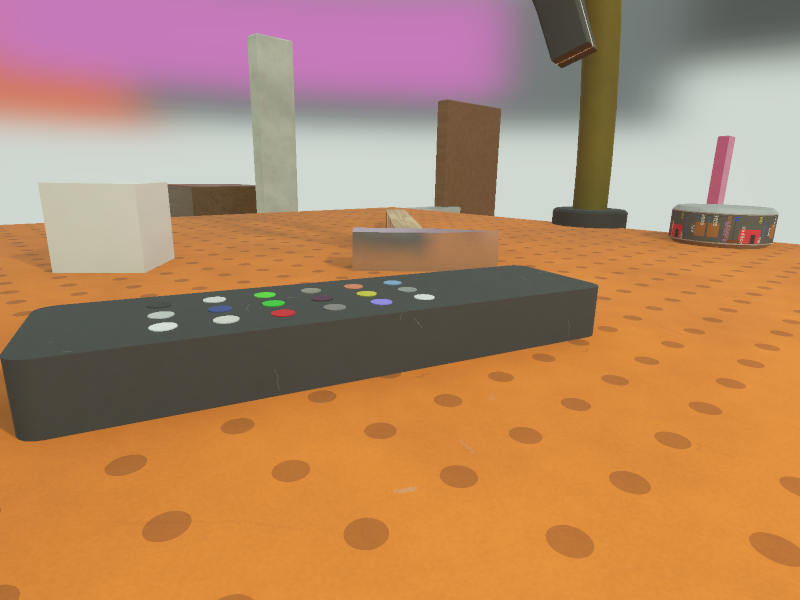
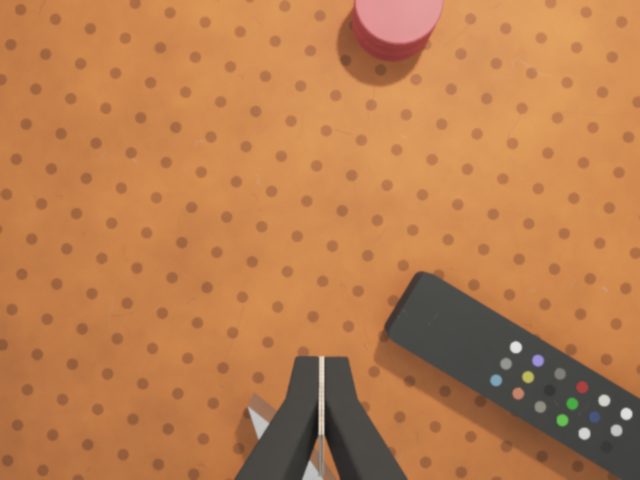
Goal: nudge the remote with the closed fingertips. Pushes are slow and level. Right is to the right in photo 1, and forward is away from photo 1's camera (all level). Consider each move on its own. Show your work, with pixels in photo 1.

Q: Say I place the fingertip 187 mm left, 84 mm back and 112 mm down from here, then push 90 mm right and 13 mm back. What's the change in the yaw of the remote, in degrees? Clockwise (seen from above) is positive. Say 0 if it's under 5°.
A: Center of mass: [355, 322]
Path: [116, 323] to [354, 339]
Looking along the push, its line passes 2 mm right of the center of mass.
The fingertip meets that side 54° from head-on, so it slides along it, and the force ends up right of the center of mass.
That turns it counterclockwise.
Answer: -20

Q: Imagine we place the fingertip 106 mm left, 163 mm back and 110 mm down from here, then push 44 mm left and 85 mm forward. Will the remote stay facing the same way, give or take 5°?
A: Center of mass: [355, 322]
Path: [287, 432] to [221, 315]
Looking along the push, its line passes 39 mm left of the center of mass.
Pushing on the left turns it clockwise.
Answer: No.

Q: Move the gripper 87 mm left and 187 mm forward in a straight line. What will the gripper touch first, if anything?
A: Path of the gripper's tip: [574, 55] to [395, 104]
Height above the table: 116 mm to 116 mm
Nothing is in the way.
Answer: Nothing

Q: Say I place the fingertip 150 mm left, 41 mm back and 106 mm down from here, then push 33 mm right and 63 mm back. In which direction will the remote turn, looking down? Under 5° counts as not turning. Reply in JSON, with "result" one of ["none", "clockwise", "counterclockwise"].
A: Center of mass: [355, 322]
Path: [250, 284] to [293, 327]
Looking along the push, its line passes 21 mm right of the center of mass.
Pushing on the right turns it counterclockwise.
Answer: {"result": "counterclockwise"}
